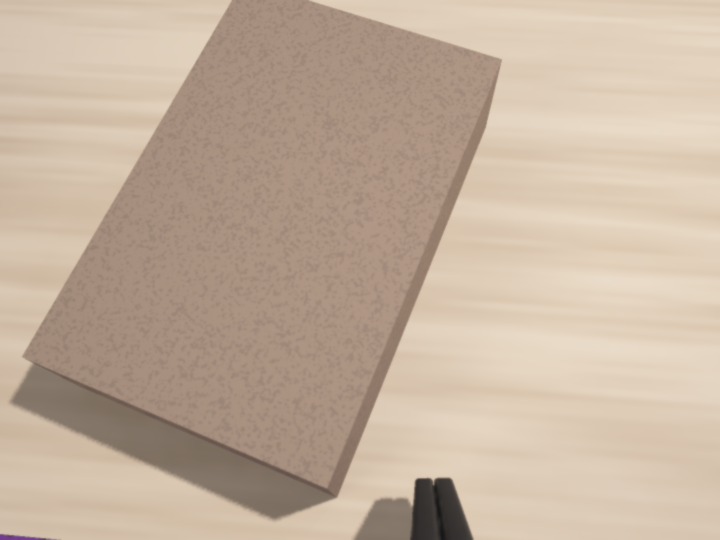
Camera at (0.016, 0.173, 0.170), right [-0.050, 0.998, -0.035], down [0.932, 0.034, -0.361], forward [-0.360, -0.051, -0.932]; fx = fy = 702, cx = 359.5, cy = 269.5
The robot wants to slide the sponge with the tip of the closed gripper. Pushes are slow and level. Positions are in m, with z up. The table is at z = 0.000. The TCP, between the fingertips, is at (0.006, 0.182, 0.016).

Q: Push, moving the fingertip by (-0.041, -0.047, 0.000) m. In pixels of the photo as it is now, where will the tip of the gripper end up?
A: (232, 299)

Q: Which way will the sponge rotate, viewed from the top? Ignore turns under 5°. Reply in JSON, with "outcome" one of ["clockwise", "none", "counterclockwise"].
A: {"outcome": "clockwise"}

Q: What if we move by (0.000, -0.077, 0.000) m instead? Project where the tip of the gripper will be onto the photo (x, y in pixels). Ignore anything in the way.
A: (71, 475)
